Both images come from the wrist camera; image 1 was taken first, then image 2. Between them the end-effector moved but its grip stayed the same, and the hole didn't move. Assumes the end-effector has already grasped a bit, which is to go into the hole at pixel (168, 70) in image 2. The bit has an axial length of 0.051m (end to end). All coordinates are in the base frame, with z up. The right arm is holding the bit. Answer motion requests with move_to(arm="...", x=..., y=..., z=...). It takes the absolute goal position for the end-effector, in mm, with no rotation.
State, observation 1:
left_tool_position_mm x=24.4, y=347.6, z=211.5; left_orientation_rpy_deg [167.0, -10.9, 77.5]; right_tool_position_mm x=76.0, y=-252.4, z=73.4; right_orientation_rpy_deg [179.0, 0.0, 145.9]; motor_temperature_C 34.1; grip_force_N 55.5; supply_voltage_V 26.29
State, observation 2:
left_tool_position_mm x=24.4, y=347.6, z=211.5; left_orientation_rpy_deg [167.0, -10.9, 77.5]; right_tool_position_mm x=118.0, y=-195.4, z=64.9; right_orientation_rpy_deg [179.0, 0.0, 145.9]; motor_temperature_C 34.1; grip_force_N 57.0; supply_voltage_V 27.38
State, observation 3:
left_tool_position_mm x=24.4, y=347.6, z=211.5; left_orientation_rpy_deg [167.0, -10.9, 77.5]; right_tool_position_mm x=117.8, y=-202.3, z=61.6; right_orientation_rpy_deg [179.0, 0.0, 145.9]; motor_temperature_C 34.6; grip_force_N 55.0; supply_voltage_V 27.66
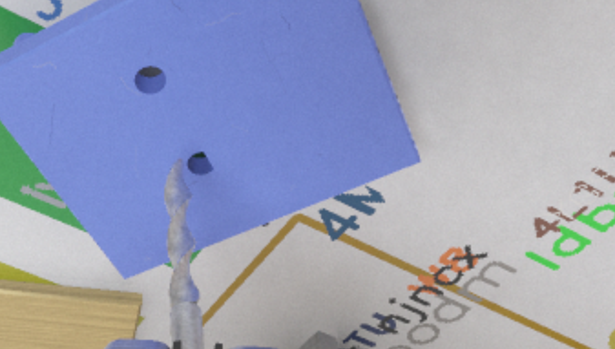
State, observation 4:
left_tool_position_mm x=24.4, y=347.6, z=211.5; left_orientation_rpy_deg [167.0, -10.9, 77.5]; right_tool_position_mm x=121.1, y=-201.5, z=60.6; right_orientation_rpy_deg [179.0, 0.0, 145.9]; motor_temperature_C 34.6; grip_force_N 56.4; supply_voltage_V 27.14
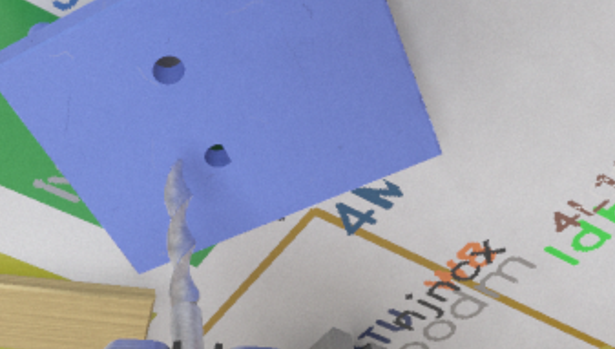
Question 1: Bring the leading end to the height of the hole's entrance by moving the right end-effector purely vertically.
move_to(arm="right", x=121.1, y=-201.5, z=51.8)
